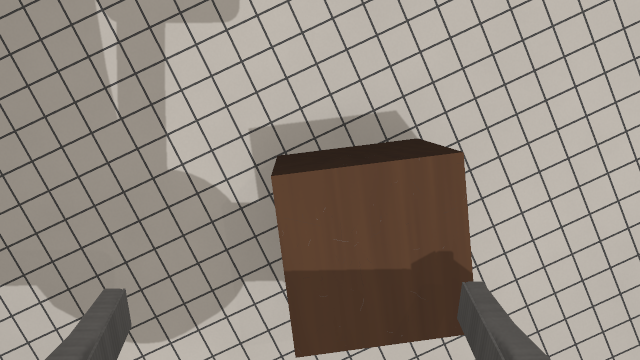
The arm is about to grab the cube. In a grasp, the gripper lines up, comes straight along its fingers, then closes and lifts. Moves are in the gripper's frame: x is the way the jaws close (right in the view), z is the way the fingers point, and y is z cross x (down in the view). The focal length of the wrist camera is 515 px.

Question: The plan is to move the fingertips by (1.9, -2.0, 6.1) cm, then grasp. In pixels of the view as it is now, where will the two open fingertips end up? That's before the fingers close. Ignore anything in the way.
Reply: (228, 148) and (468, 146)

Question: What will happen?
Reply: It's held firmly, and lifts cleanly.
